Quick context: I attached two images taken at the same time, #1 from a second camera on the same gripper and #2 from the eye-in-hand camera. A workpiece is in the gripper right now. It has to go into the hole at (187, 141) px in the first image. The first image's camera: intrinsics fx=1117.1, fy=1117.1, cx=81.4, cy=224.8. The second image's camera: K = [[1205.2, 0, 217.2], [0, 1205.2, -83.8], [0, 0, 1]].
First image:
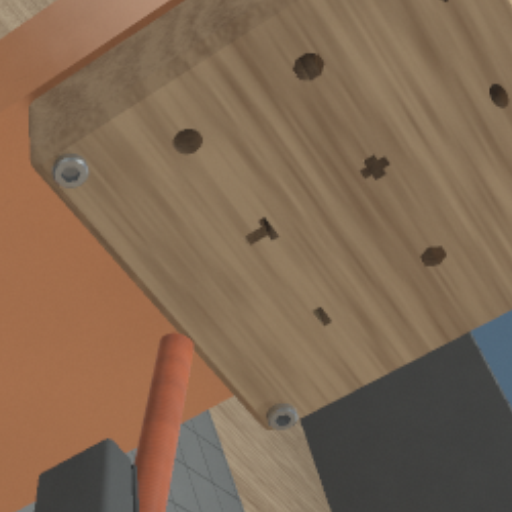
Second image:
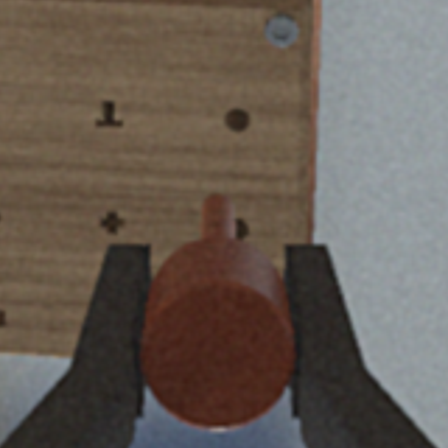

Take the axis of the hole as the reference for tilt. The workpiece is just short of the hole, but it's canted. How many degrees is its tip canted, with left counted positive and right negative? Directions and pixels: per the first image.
-15°

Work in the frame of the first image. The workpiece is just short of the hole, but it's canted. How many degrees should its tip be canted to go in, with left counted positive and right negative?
+15°

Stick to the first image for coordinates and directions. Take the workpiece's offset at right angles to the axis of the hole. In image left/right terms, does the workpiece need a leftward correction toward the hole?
No

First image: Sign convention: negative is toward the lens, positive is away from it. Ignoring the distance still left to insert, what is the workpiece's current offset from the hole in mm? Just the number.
2.9

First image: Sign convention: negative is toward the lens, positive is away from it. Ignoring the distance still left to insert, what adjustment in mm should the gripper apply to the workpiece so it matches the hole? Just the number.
-2.9

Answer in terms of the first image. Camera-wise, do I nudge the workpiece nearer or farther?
nearer
